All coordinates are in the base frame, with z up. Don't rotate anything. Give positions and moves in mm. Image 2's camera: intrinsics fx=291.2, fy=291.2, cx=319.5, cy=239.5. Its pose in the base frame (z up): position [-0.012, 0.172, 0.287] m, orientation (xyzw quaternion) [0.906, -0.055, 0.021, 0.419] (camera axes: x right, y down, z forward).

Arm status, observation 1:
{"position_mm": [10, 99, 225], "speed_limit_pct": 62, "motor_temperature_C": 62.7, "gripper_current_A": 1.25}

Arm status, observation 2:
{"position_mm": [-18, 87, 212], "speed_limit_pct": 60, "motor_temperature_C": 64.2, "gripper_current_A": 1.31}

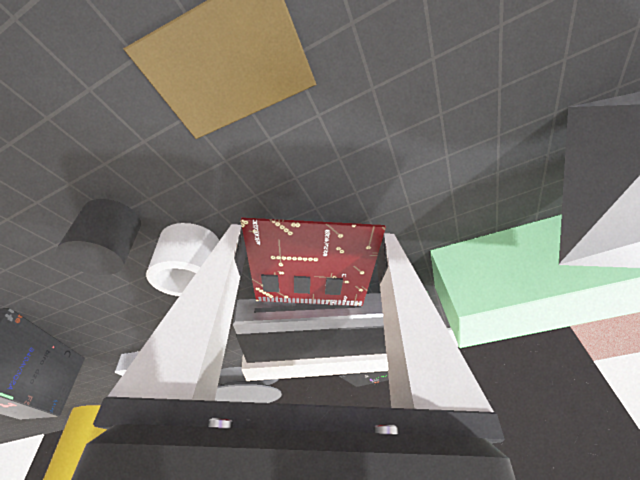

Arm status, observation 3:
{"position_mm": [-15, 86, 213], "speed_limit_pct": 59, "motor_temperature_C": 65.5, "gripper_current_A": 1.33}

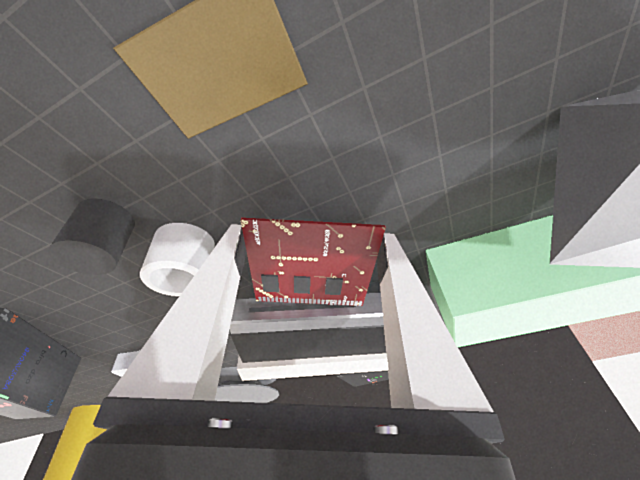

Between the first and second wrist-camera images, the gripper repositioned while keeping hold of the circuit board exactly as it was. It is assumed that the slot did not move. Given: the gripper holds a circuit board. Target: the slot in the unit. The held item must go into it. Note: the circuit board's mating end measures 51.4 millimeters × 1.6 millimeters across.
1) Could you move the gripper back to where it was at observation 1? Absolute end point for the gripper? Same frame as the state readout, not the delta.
[10, 99, 225]

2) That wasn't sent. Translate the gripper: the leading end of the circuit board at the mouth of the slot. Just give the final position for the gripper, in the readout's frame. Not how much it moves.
[-19, 83, 214]

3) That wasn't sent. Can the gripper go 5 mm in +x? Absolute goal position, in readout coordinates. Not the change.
[-10, 86, 213]
